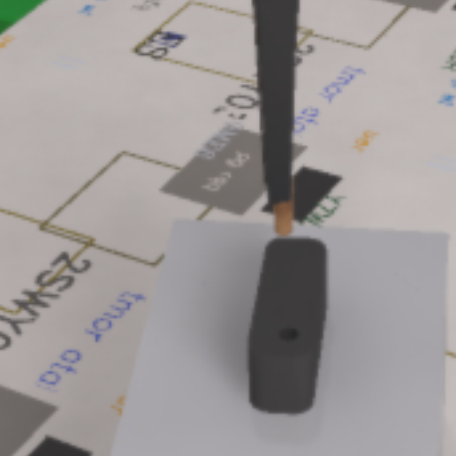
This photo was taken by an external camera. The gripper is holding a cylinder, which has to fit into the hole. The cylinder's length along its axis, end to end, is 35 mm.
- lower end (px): (283, 231)
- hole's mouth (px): (288, 334)
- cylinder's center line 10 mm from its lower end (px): (283, 207)
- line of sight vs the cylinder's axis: 51°
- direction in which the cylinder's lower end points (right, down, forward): [0.05, 0.84, 0.53]
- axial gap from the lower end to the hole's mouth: 39.8 mm
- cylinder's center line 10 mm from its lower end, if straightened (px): (282, 205)
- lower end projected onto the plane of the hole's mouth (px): (285, 327)
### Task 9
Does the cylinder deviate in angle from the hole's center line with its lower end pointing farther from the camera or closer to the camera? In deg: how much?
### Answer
Can't tell exactly from this view: probably between 1° closer and 31° farther. A closer look or another angle would help.
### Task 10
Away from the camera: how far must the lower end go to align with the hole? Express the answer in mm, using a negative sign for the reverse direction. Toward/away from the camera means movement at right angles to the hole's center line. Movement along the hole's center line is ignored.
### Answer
-3.4
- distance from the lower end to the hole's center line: 3.5 mm
